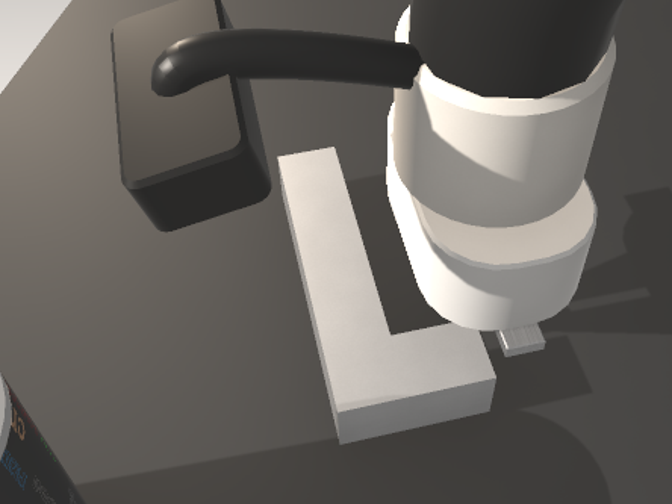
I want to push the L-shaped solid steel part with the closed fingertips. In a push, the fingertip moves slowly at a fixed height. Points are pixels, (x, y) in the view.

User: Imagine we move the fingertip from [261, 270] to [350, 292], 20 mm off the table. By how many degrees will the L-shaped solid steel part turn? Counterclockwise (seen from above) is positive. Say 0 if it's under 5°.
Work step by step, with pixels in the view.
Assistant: In the view, it goes mostly right.
The center of mass is at [356, 299]. Projected to the push's height, it's at [356, 292].
The push's line passes through the center of mass.
Pushing right, through the center of mass, slides it with almost no turn.
Answer: 0
